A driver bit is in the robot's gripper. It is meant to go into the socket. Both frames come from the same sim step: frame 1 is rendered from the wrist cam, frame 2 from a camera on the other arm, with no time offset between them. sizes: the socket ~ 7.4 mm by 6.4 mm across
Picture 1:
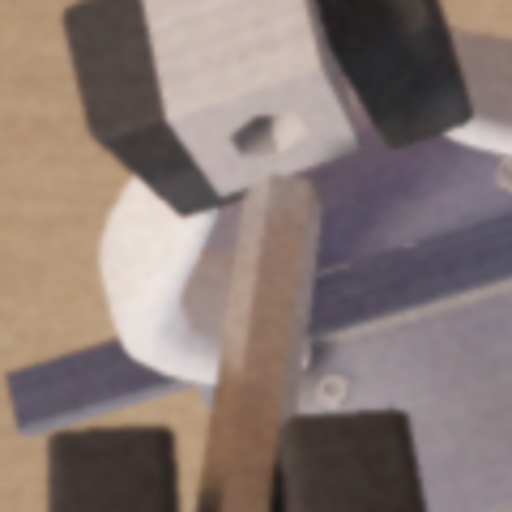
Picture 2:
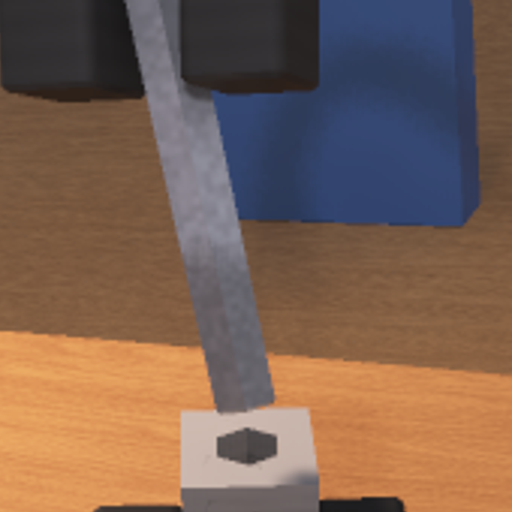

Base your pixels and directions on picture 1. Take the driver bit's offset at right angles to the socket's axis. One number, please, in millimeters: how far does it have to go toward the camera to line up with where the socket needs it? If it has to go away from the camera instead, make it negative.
+1.5 mm
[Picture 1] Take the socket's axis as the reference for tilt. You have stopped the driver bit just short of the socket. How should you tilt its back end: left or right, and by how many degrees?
Right, 14°
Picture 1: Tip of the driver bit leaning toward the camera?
No
